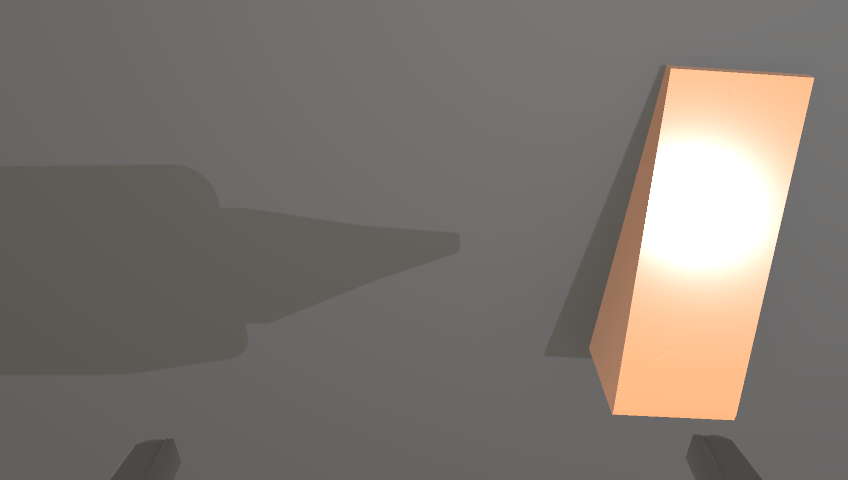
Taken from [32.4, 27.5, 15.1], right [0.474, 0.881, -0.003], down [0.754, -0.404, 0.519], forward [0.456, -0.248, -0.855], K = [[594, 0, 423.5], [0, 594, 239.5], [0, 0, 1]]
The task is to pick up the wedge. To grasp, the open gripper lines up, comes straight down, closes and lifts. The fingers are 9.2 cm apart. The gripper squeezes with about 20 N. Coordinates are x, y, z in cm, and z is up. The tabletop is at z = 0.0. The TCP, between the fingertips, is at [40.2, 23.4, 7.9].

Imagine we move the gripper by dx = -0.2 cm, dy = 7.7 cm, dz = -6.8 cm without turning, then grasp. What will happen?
The fingers miss it, and close on air.
